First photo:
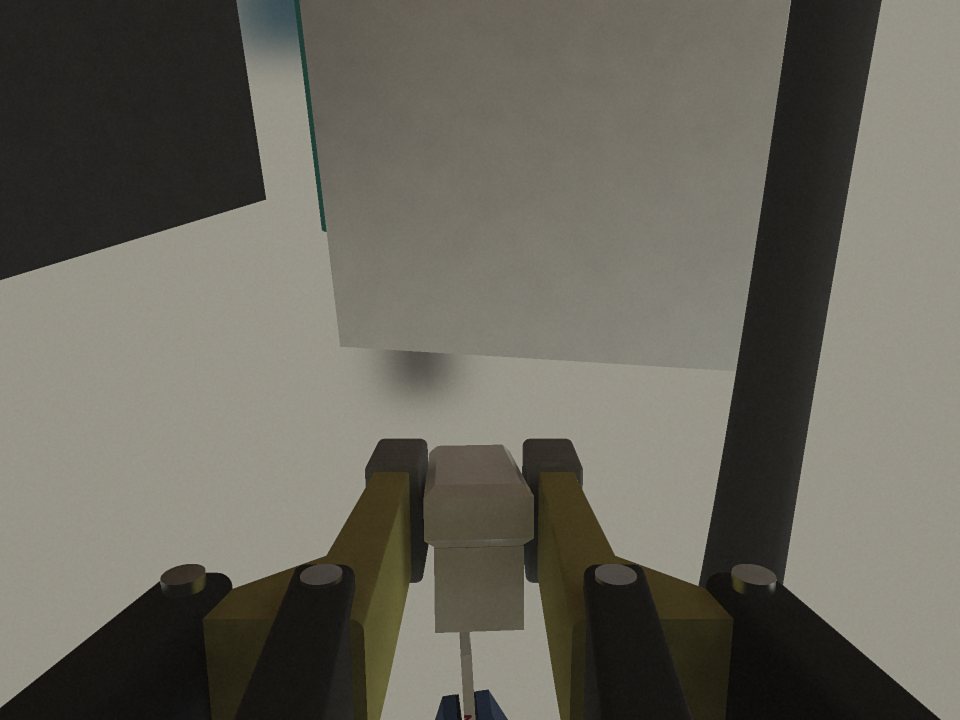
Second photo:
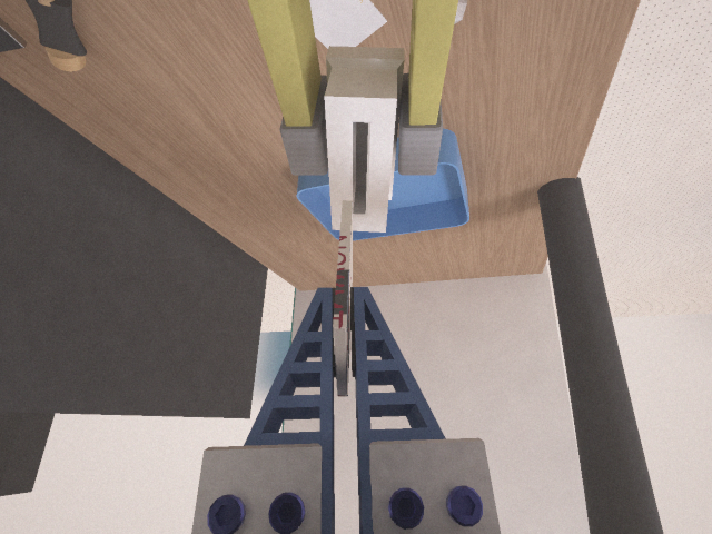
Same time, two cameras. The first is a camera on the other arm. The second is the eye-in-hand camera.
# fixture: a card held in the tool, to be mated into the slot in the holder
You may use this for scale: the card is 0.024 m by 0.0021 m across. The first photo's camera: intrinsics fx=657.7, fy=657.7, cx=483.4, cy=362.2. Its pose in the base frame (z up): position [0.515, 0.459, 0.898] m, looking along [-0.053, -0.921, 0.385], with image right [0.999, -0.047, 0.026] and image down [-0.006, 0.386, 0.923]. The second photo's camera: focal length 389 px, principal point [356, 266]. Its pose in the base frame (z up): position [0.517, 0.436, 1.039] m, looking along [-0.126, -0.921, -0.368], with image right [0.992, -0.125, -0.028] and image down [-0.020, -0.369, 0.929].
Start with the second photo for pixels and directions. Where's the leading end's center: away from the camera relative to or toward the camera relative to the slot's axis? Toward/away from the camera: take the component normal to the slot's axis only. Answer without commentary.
away
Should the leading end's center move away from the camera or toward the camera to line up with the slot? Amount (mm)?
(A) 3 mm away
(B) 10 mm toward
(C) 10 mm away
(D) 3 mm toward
B
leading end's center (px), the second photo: [348, 241]
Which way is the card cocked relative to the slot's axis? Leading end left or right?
left
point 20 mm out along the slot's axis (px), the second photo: [353, 233]
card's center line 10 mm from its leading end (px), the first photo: [467, 676]
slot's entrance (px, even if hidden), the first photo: [474, 587]
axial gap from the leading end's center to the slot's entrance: 12 mm
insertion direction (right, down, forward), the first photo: [-0.01, -1.00, -0.05]
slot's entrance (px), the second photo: [359, 174]
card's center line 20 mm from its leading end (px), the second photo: [344, 311]
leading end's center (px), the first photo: [464, 628]
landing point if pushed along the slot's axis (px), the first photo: [463, 568]
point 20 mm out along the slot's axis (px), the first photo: [475, 690]
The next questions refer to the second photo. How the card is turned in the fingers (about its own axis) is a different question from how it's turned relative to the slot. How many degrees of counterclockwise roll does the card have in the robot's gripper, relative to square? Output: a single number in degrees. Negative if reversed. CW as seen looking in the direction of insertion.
0.5
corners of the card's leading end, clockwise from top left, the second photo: [342, 199], [352, 200], [352, 276], [344, 276]
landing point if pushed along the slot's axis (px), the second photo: [352, 207]
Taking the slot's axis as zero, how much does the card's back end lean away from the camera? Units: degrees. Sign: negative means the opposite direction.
-2.1
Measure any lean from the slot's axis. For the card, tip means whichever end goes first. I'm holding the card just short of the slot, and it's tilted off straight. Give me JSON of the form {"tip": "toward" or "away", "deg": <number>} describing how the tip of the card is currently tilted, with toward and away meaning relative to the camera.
{"tip": "away", "deg": 2.1}
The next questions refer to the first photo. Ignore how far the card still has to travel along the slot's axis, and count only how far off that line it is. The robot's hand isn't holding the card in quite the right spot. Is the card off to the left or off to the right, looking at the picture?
It's off to the left.
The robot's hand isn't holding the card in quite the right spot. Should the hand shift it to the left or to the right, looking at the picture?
It should shift it to the right.
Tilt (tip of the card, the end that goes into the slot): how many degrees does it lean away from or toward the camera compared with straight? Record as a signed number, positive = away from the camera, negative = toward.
1.8°
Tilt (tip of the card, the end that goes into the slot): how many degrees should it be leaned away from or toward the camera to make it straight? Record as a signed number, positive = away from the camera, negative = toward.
-1.8°
